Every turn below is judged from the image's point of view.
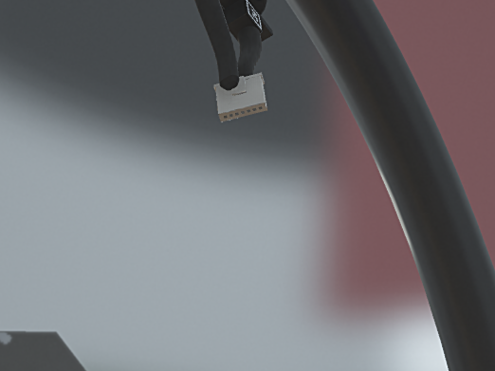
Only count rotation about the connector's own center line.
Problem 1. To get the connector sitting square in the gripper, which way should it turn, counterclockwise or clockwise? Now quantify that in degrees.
Counterclockwise, 19 degrees

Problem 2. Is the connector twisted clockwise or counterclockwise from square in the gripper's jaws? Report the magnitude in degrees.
Clockwise, 19 degrees

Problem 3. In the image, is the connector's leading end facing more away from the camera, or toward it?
Toward
